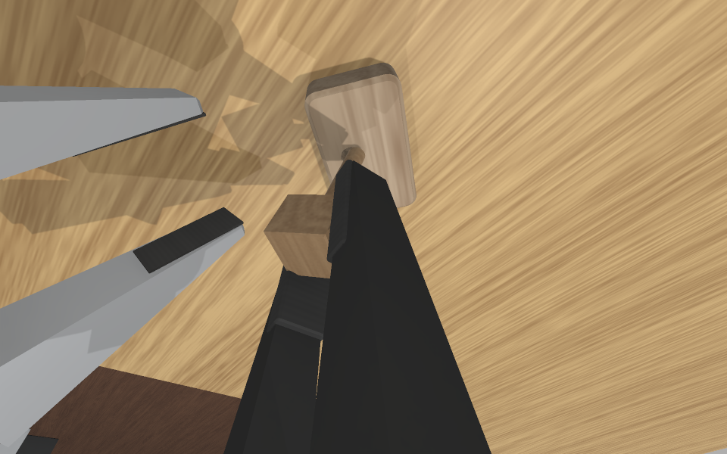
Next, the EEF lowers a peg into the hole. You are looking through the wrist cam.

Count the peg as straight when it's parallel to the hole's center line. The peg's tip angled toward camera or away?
toward

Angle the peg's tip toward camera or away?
away

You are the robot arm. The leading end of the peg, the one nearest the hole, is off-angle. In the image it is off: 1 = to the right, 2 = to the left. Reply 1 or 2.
1

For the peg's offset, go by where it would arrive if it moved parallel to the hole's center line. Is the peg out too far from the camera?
No

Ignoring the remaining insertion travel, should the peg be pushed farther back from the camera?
Yes.

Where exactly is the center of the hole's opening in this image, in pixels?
[351, 156]

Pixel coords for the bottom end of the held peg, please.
[357, 153]

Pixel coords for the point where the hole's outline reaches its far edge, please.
[352, 165]

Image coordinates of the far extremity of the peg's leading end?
[357, 160]

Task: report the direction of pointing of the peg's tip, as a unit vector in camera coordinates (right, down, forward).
[0.27, -0.70, 0.66]

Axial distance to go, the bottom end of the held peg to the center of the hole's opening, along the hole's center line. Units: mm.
1 mm

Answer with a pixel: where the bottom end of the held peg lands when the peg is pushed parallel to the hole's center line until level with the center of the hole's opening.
[356, 152]
